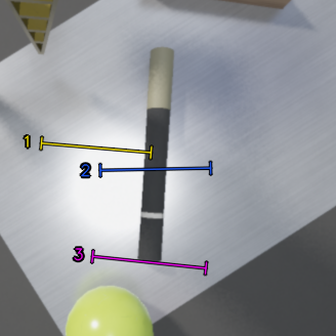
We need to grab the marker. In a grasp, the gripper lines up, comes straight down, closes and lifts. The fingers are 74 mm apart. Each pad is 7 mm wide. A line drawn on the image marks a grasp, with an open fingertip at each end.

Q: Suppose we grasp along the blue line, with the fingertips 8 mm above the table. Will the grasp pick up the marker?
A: Yes
